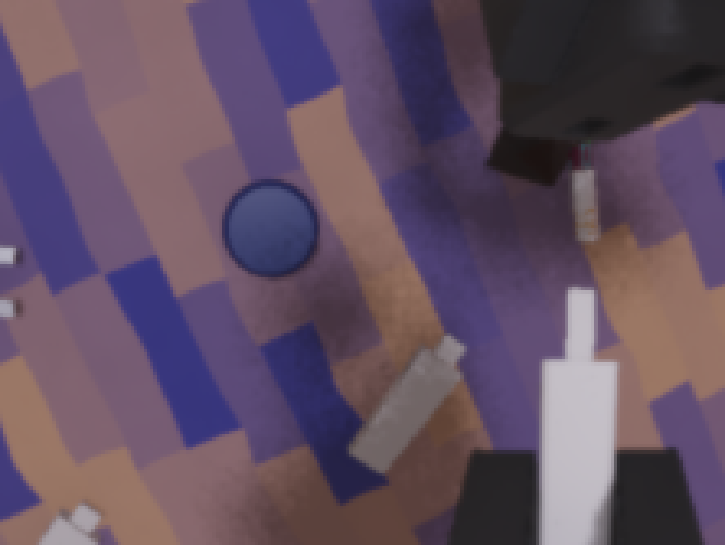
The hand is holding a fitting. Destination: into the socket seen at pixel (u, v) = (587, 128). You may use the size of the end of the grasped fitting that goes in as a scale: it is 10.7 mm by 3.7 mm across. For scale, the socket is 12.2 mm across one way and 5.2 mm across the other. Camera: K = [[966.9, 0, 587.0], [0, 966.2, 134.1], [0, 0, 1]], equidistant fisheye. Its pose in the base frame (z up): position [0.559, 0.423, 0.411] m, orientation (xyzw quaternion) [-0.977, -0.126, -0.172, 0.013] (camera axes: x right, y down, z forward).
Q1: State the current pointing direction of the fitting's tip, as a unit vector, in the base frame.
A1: [-0.14, 0.96, -0.24]
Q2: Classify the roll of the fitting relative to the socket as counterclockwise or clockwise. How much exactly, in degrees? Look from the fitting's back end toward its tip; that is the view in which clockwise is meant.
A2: 25.4° counterclockwise
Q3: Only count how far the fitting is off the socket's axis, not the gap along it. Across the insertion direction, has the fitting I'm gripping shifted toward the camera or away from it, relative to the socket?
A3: It has shifted toward the camera.
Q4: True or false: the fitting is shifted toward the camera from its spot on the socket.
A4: True
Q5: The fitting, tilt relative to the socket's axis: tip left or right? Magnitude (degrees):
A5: 2.1° right
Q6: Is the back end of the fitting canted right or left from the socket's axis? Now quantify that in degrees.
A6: 2.1° left
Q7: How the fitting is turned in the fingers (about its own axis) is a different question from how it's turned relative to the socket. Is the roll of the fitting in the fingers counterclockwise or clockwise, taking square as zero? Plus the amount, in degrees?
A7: 0.0°
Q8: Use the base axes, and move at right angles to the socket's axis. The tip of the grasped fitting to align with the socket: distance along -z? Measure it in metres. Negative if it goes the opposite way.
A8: 0.0163
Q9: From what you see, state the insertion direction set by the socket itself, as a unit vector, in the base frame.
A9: [-0.18, 0.96, -0.23]
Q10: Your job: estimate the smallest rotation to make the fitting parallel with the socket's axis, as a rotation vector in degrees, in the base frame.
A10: [0, 1, 2]
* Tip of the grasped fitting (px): x=581, y=292
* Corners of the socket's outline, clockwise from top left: x=559, y=134, x=589, y=119, x=617, y=122, x=585, y=136
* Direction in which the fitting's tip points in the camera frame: [0.03, -0.97, 0.24]
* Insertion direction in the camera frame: [-0.01, -0.97, 0.22]
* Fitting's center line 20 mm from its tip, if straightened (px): x=582, y=426
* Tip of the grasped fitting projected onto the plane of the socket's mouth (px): x=580, y=100
